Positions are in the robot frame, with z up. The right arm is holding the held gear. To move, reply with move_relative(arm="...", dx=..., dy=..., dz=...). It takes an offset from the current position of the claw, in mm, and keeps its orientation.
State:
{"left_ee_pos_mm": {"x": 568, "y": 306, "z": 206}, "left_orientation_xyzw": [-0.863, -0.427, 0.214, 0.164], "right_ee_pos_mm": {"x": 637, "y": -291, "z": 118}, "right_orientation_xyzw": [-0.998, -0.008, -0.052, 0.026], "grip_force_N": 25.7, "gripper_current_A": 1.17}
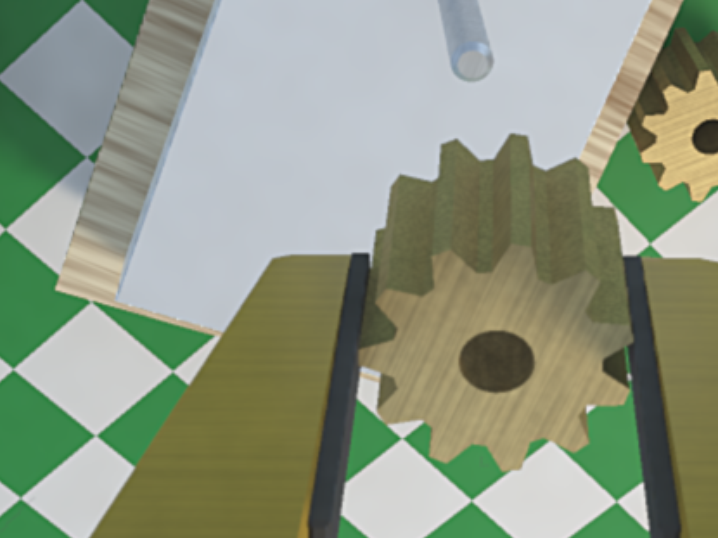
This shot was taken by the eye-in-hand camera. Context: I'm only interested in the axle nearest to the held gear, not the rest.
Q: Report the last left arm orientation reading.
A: [-0.863, -0.427, 0.214, 0.164]
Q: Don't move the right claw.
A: move_relative(arm="right", dx=0, dy=0, dz=0)
